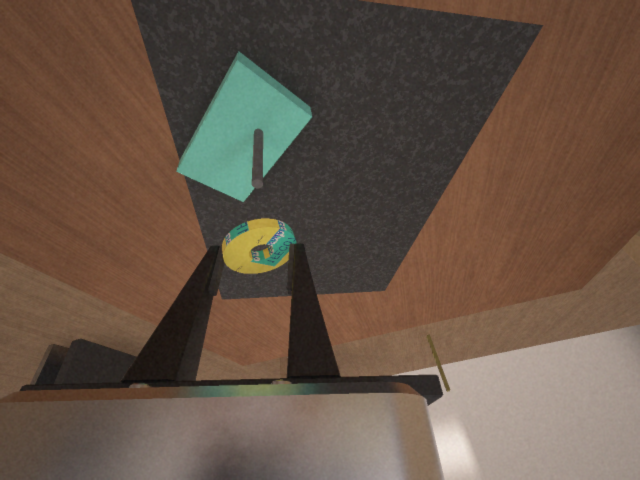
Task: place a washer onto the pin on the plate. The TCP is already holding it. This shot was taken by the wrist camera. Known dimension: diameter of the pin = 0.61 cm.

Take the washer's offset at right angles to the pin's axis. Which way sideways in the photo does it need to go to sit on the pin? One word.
left
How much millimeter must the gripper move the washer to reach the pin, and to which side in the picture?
1.4 mm to the left
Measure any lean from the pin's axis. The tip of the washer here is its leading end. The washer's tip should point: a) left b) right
b
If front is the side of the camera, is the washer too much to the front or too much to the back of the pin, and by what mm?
Too much to the front, 1.2 mm.
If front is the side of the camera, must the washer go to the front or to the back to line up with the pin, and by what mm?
To the back, 1.2 mm.
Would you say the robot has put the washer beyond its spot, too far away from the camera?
No
